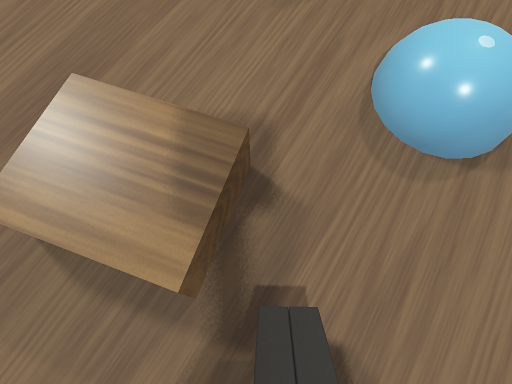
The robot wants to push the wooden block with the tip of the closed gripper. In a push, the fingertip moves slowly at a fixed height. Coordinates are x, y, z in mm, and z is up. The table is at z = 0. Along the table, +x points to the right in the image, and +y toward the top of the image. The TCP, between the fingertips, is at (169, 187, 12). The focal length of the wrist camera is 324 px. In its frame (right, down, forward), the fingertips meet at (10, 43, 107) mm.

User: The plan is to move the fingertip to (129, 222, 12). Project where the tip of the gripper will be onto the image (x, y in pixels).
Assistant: (174, 222)

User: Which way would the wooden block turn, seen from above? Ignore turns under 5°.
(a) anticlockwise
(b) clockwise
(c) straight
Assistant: c
